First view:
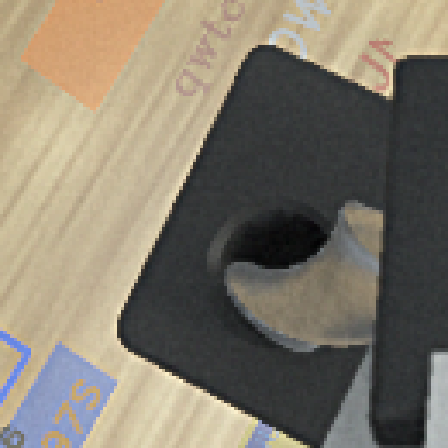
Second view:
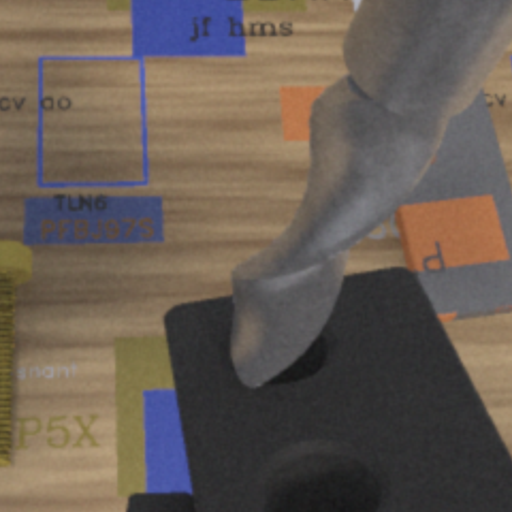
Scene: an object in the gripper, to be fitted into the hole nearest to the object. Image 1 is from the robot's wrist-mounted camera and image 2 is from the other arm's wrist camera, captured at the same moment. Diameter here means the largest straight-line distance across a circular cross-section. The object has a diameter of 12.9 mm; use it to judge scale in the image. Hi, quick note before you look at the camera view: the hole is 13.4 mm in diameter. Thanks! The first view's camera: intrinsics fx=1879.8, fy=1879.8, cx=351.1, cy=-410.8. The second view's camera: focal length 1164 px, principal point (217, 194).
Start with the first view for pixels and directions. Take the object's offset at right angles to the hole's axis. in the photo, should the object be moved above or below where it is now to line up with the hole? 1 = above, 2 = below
1
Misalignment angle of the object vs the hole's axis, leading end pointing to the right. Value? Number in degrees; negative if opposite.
-32
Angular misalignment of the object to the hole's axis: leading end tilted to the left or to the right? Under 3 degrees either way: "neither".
left
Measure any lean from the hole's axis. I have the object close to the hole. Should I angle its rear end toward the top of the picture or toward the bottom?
Bottom
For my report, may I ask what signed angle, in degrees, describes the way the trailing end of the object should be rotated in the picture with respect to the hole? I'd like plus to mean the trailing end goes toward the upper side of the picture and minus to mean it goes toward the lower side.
-3°
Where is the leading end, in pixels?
(272, 306)
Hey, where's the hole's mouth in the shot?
(275, 271)
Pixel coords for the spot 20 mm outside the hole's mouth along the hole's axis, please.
(238, 248)
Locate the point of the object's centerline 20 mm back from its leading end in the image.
(345, 278)
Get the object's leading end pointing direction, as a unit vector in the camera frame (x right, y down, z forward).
[-0.39, 0.45, 0.80]
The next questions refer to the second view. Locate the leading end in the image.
(252, 341)
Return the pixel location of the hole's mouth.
(277, 346)
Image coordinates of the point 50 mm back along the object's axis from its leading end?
(389, 100)
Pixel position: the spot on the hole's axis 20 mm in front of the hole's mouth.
(263, 216)
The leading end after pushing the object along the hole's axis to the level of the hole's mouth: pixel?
(254, 359)
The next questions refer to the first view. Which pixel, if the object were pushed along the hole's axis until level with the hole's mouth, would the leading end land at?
(277, 309)
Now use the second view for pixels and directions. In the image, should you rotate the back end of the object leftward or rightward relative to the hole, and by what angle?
Leftward, 18°
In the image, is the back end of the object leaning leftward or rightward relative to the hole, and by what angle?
Rightward, 18°
